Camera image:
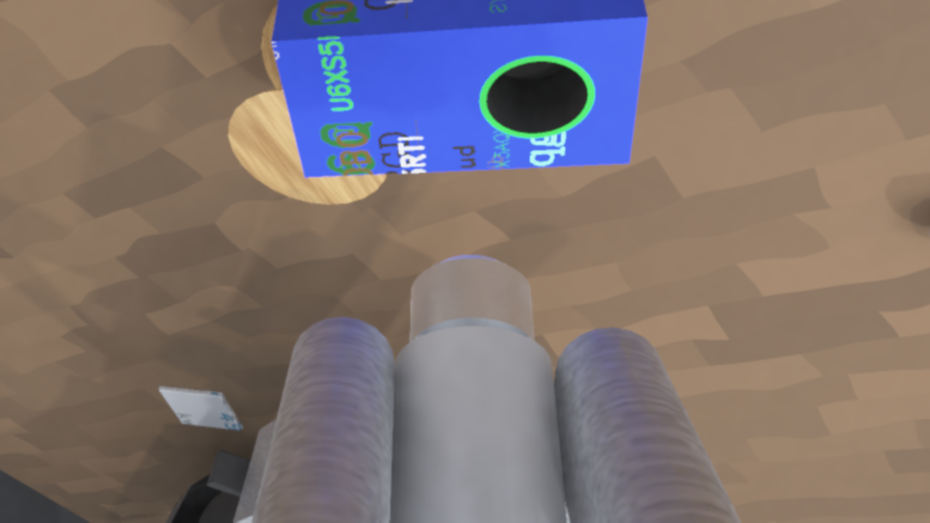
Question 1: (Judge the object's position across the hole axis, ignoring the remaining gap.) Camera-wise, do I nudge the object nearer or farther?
farther
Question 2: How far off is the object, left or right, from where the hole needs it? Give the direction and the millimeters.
12 mm left
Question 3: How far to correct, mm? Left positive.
-12 mm
